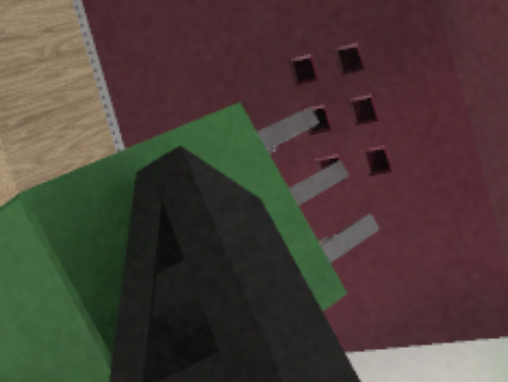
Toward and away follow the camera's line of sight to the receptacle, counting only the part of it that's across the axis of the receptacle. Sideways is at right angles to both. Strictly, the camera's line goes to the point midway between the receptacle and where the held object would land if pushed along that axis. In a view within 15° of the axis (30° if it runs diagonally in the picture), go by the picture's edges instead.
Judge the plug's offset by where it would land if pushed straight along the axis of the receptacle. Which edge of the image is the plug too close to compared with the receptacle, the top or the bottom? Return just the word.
bottom
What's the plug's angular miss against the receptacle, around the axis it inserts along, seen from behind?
17 degrees counterclockwise
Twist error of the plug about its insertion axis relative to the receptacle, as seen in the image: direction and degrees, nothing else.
counterclockwise 17°
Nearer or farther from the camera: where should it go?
farther
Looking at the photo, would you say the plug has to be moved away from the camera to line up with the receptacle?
Yes
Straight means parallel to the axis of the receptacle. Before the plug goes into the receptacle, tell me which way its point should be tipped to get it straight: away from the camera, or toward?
Away
